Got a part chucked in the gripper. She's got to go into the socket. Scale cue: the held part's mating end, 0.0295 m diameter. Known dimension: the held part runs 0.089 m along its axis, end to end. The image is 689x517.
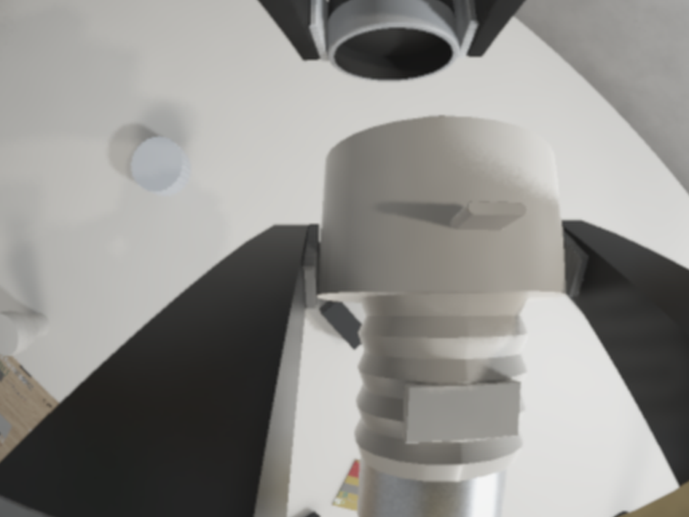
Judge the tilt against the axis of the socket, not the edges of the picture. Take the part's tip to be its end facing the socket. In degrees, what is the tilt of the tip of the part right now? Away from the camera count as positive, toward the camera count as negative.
+9°

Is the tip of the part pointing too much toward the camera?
No

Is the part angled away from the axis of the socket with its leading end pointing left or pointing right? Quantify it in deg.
right, 1°

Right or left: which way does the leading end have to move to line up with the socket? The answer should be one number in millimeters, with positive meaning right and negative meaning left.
-10.1

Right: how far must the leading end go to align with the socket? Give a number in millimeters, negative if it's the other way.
-10.1
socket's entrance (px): (393, 57)
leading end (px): (438, 138)
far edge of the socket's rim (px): (397, 80)
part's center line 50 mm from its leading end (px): (440, 349)
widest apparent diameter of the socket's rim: 119 px
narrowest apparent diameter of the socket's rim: 53 px
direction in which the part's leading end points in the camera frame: [0.04, -0.96, 0.29]
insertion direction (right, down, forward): [-0.01, -0.99, 0.14]
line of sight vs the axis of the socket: 64°
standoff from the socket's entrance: 21.9 mm
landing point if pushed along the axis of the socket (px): (432, 58)
